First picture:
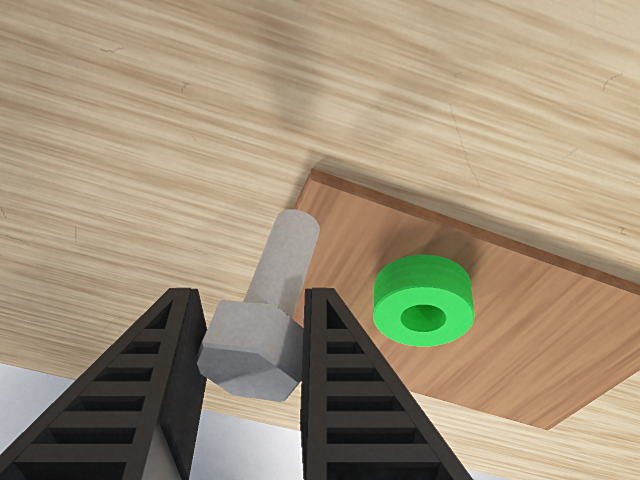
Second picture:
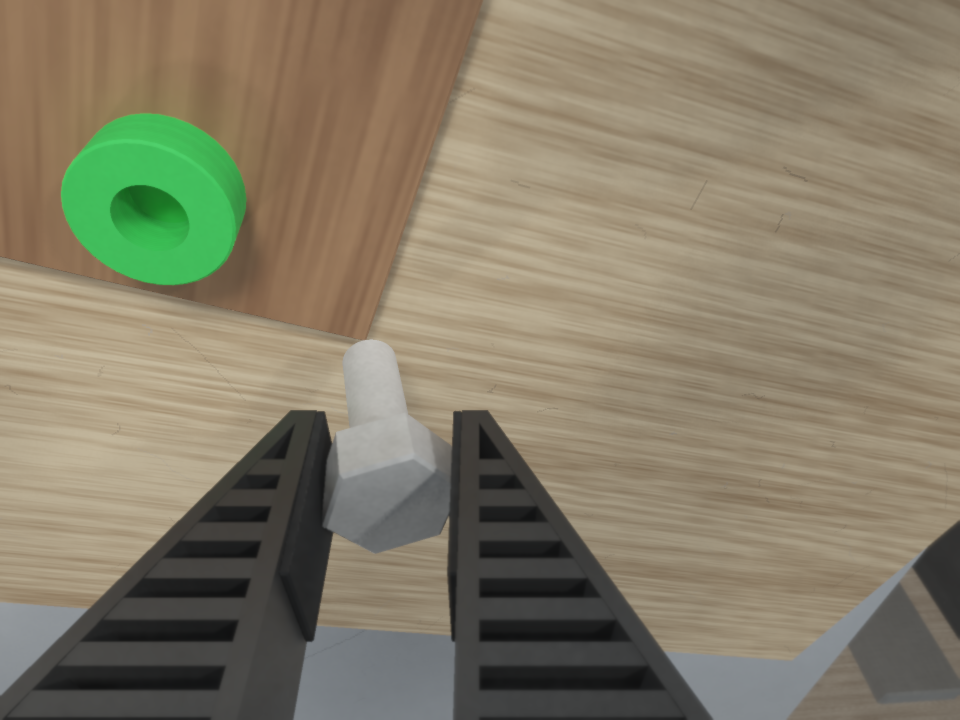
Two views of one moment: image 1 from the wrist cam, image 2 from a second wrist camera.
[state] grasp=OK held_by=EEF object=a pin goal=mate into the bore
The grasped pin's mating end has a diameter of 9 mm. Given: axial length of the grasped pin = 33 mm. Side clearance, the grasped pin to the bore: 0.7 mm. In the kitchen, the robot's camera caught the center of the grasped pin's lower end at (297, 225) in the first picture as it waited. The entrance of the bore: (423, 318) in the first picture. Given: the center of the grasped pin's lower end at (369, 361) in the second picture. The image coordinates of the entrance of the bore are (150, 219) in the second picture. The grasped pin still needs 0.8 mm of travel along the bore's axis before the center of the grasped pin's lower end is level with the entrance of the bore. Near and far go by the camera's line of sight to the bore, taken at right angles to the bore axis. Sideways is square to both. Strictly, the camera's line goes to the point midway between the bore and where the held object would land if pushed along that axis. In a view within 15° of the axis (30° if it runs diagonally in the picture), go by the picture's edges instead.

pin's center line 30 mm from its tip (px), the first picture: (250, 358)
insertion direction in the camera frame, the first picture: [0.09, -0.71, 0.70]
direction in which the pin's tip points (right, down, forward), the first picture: [0.22, -0.74, 0.63]
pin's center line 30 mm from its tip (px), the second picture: (390, 490)
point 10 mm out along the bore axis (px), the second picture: (128, 256)
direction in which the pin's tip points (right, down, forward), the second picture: [-0.22, -0.58, 0.79]
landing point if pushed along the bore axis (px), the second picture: (369, 358)
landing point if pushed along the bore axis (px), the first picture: (298, 222)
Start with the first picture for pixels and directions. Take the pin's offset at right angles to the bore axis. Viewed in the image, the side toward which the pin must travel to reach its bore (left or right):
Right
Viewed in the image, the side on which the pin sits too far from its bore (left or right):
Left
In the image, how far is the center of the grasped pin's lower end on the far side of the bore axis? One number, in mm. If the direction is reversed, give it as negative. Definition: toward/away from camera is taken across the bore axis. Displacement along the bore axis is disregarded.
-28.3
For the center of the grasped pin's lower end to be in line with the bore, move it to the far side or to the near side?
far side
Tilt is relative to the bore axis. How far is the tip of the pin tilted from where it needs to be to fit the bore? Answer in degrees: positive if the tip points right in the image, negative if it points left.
+8°
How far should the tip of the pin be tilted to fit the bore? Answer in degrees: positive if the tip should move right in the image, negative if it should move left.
-8°
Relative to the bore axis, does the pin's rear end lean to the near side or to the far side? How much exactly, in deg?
far side, 4°
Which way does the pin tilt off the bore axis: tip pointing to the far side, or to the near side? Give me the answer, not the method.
near side
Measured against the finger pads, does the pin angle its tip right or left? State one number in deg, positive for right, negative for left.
13
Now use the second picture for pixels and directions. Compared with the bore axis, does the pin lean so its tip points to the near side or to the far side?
far side
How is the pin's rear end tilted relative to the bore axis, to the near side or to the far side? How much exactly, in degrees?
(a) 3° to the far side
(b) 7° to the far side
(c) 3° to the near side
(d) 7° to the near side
d
